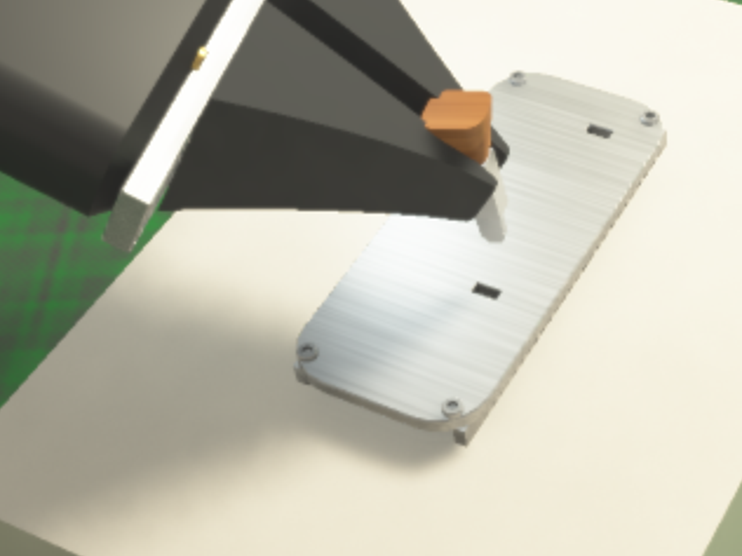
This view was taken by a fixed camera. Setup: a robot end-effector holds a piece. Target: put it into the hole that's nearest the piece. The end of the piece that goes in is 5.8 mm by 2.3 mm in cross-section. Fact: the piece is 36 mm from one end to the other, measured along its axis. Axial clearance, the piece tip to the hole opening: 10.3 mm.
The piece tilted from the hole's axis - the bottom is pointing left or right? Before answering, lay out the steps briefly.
Bottom at (496, 240)
30 mm back along its center line: (464, 133)
If it were straight, that would be at (484, 139)
The difference has a component of 19.3 px left
At about 4.85 px/mm, that's 19.3 / 4.85 = 4.0 mm
Its upper end leans asin(4.0 / 30) = 8° that way, so its bottom points right
Answer: Right
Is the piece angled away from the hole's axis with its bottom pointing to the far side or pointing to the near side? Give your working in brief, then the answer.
If it were straight, the piece would be seen about 44° from end-on
It's seen about 50° from end-on
Its upper end leans 50 - 44 = 6° to the far side, so its bottom points to the near side
Answer: Near side
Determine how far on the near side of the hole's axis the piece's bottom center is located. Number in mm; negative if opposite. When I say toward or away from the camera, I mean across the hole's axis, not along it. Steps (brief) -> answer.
Bottom at (496, 240), hole at (486, 291)
Gap along the axis ≈ 10.3 mm
Pushed straight in, it lands at (500, 272)
Its miss has a component of 16.6 px to the far side
Scale that way ≈ 3.27 px/mm
Offset = 16.6 / 3.27 = 5.1 mm
Answer: -5.1
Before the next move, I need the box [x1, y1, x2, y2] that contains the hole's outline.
[470, 282, 501, 299]
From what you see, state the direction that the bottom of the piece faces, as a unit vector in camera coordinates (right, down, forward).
[0.19, 0.65, 0.74]
